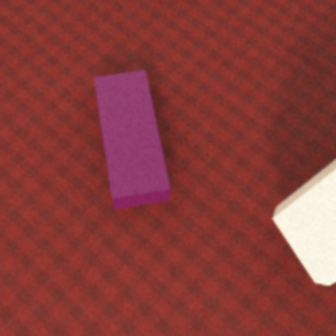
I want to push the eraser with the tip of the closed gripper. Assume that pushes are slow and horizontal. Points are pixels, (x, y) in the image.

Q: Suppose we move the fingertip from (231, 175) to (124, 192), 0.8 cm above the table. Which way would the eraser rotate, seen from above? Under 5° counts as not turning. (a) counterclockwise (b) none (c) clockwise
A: c
